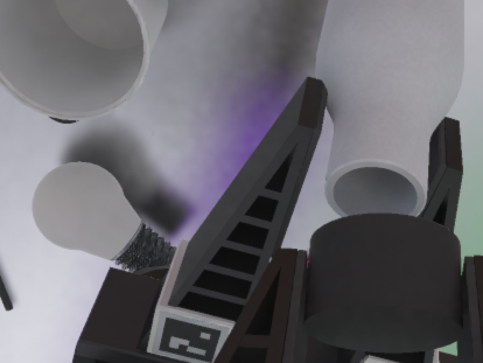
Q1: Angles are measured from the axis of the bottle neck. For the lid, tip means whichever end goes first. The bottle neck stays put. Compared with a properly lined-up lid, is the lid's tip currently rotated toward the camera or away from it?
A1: The tip is rotated 15° toward the camera.

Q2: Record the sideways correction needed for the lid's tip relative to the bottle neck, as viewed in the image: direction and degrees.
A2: Right, 4°

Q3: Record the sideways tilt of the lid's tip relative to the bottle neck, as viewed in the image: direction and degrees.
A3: Left, 4°

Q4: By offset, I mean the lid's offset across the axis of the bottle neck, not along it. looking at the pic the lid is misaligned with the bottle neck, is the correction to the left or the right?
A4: to the left

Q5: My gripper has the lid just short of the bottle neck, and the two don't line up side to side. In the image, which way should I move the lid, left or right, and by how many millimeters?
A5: Left, 2.3 mm
